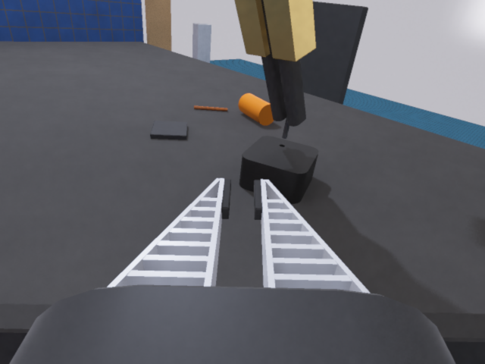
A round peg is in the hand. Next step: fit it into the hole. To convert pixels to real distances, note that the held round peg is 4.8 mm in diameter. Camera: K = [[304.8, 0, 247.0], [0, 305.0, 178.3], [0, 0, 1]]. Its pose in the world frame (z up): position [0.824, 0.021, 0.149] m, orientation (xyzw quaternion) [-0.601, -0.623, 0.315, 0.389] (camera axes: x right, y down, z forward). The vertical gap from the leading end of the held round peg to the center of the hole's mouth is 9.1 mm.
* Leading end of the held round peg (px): [284, 137]
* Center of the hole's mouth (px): [282, 145]
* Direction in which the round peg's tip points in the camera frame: [-0.13, 0.80, 0.59]
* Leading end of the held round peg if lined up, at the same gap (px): [283, 137]
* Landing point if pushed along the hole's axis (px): [282, 146]
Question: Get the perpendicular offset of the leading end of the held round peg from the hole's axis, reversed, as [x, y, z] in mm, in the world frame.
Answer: [-0.9, -0.5, 0.0]
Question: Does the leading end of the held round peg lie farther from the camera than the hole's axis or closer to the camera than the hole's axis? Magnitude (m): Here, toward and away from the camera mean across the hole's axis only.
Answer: Unclear from this view: somewhere between 0.0090 m closer and 0.0020 m farther. I'd look again from closer, or from another side.
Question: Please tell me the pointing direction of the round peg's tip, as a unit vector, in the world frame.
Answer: [-0.11, -0.02, -0.99]
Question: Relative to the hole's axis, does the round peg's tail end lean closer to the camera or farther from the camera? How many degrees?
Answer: Can't tell exactly from this view: probably between 12° closer and 29° farther. A closer look or another angle would help.
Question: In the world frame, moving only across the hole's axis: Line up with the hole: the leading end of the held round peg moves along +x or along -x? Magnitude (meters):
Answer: Can't tell exactly from this view: probably between 0.0090 m -x and 0.0020 m +x. I'd look again from closer, or from another side.
